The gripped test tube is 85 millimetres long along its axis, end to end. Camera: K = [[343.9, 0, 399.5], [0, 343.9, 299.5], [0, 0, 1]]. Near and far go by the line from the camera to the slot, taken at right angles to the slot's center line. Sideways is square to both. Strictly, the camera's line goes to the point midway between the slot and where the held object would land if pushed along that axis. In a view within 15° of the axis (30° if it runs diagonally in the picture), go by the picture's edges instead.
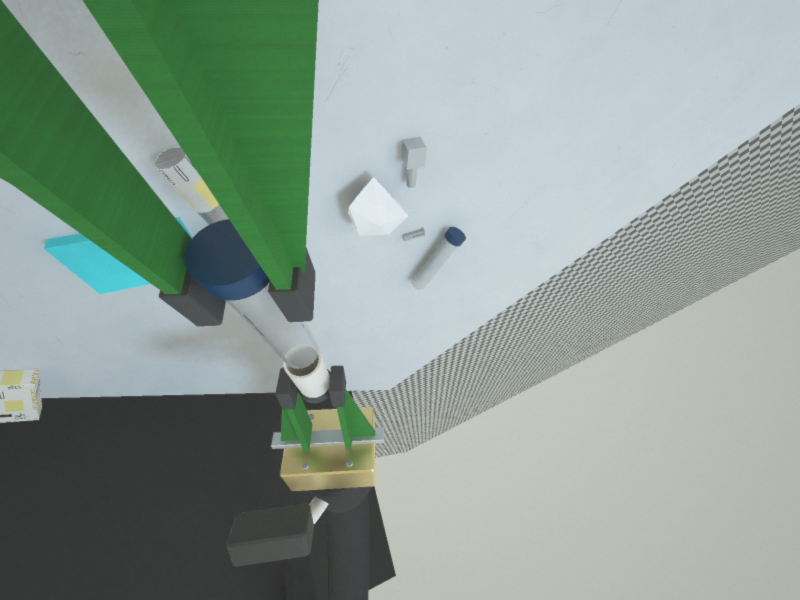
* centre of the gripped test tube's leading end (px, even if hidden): [300, 351]
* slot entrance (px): [302, 360]
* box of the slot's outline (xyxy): [285, 345, 318, 376]
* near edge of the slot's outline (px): [309, 373]
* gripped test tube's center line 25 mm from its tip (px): [287, 332]
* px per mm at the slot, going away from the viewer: 1.6
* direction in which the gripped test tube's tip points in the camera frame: [-0.03, 0.44, 0.90]
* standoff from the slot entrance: 25 mm
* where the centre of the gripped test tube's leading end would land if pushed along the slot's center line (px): [310, 369]
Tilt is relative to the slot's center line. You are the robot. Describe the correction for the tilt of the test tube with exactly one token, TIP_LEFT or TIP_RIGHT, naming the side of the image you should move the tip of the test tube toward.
TIP_LEFT
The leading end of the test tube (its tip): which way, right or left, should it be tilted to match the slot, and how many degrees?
Left, 3°
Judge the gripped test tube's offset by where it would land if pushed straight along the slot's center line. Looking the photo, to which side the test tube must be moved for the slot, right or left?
Left
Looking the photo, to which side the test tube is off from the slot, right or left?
Right
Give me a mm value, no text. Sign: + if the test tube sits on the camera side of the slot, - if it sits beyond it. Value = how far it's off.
7
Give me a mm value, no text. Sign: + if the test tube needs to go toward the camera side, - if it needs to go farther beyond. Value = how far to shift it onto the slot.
-7
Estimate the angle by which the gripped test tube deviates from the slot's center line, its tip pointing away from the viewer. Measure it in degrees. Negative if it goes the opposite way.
3
